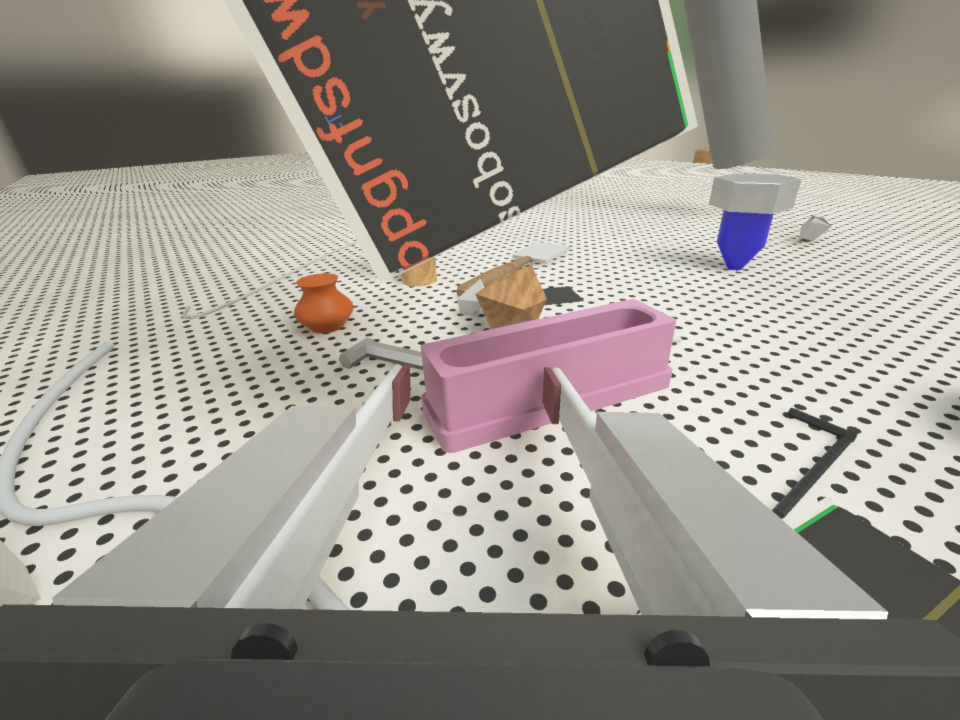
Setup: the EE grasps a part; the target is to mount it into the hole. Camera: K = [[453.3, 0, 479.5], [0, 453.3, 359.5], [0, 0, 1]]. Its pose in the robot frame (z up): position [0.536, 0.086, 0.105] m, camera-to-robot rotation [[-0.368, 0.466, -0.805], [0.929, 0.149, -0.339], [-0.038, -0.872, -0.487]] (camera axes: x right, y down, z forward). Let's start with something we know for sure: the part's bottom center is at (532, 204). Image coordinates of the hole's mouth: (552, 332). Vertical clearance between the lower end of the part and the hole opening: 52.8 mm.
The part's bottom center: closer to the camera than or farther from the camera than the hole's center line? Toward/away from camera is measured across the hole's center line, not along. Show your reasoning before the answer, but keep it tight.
Bottom at (532, 204), hole at (552, 332)
Gap along the axis ≈ 52.8 mm
Pushed straight in, it lands at (529, 378)
Its miss has a component of 46.7 px closer to the camera
Scale that way ≈ 1.38 px/mm
Offset = 46.7 / 1.38 = 33.8 mm
So: closer

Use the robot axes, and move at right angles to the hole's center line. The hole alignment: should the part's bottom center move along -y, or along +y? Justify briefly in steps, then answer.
Move right ≈ 7.3 mm, along [-0.24, 0.97, 0.00]
Move farther from the camera ≈ 33.9 mm, along [-0.97, -0.24, 0.00]
y: 7.3 × 0.97 + 33.9 × -0.24 = -1.1 mm
So: -y

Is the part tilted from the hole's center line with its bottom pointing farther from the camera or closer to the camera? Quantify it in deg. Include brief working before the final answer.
If it were straight, the part would be seen about 80° from end-on
It's seen about 83° from end-on
Its upper end leans 83 - 80 = 3° farther from the camera, so its bottom points closer to the camera
So: closer, 3°

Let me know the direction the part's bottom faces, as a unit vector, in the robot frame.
[-0.06, 0.39, -0.92]

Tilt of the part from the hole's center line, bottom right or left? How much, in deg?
right, 23°

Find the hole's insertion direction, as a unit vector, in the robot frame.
[0.00, 0.00, -1.00]

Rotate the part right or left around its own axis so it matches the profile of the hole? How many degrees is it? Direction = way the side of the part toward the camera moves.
right, 12°
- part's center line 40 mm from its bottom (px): (466, 33)
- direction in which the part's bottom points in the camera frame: [0.42, 0.83, 0.37]
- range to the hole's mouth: 17.3 cm
